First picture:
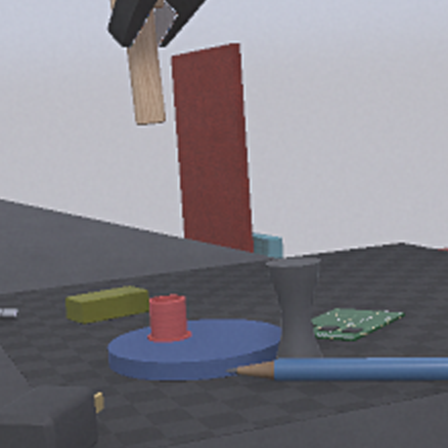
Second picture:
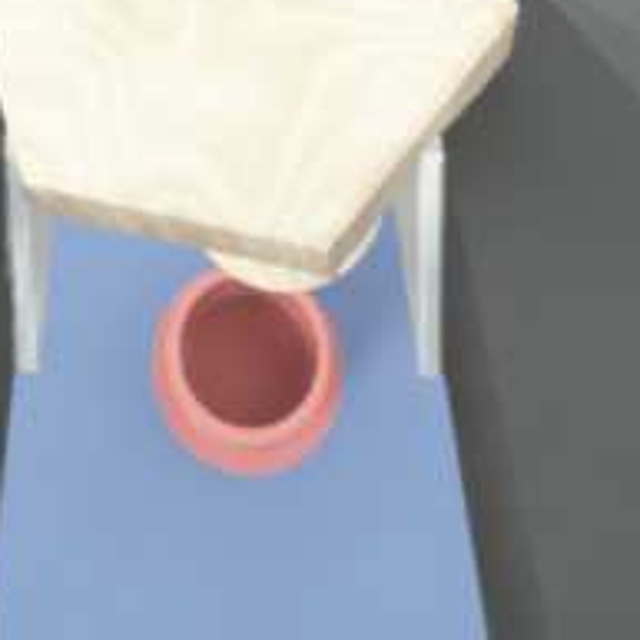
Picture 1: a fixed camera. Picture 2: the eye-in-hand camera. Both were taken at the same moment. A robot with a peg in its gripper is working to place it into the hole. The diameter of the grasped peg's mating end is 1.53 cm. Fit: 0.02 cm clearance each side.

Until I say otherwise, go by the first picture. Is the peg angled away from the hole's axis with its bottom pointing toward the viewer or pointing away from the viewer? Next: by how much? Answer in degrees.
3 degrees away

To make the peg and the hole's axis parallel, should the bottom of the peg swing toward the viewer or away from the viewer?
toward

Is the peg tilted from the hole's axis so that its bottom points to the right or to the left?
right

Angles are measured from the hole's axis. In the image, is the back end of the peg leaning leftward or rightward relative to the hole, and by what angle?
Leftward, 2°

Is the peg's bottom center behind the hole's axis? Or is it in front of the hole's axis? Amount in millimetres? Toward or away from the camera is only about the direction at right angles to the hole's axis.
3.9 mm behind

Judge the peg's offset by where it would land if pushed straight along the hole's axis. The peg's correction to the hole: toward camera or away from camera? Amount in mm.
Toward camera, 3.9 mm.

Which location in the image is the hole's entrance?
(166, 298)

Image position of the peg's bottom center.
(151, 123)

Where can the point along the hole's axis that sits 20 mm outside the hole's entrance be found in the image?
(163, 259)

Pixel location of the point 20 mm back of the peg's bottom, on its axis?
(146, 83)

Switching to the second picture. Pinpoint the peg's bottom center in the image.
(283, 183)

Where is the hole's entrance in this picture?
(248, 351)

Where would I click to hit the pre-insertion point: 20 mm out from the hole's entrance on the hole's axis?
(249, 331)

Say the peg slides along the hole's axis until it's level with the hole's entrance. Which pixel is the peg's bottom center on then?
(266, 318)

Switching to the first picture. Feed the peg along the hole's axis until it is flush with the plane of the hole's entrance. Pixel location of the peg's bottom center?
(164, 297)

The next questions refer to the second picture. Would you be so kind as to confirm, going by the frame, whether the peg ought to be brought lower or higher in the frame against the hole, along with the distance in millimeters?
Lower, 3.3 mm
